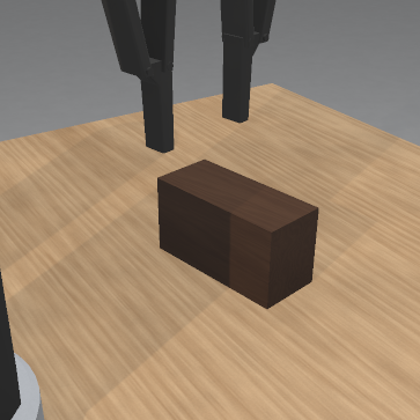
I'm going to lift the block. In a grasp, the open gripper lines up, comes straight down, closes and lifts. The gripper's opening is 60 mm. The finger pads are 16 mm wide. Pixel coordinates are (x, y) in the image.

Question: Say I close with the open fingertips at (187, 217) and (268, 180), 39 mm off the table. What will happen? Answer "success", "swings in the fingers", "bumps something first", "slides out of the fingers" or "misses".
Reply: success
